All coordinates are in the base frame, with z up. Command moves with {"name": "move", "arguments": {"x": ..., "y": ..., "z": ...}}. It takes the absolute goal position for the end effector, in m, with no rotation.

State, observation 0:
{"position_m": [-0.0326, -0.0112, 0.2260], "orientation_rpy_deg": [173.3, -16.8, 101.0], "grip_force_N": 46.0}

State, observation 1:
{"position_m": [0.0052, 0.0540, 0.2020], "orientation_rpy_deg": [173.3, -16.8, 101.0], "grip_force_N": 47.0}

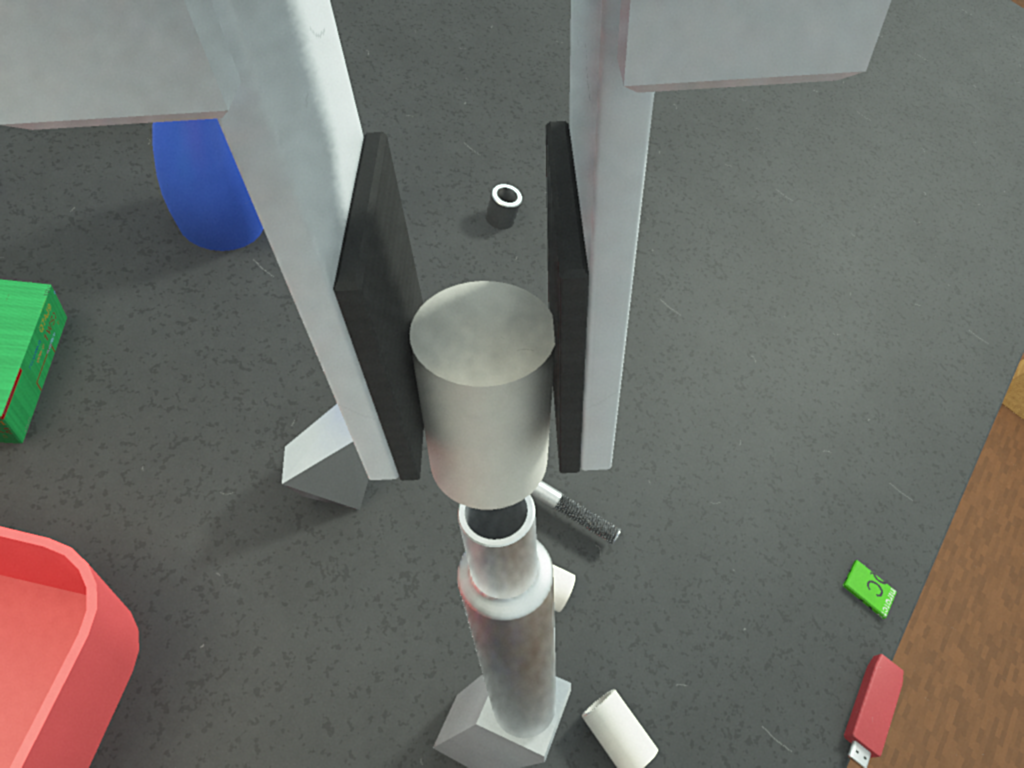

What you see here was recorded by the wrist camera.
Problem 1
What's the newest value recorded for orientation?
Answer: [173.3, -16.8, 101.0]
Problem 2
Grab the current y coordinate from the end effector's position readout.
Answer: 0.0540
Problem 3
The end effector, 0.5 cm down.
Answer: {"name": "move", "arguments": {"x": 0.0052, "y": 0.0540, "z": 0.1970}}
